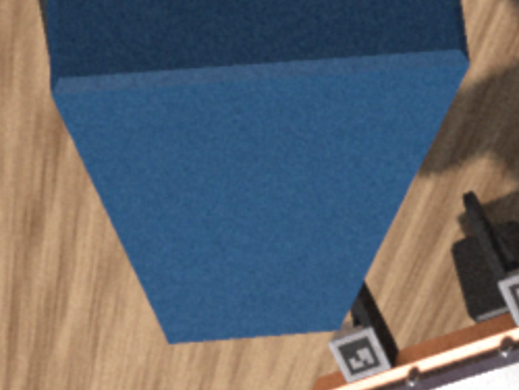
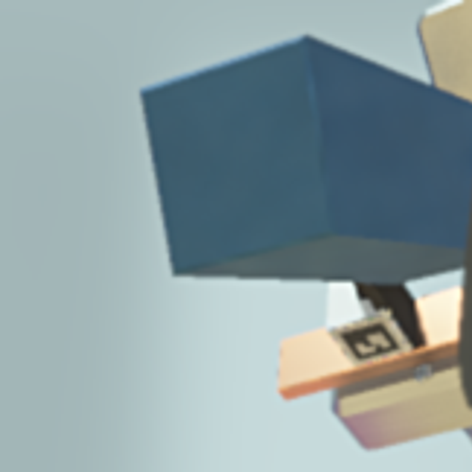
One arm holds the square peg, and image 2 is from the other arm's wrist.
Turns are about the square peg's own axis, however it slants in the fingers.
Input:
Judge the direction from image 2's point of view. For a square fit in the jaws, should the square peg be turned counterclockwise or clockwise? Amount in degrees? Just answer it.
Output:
Counterclockwise, 4 degrees

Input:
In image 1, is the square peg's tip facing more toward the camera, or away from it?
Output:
Away
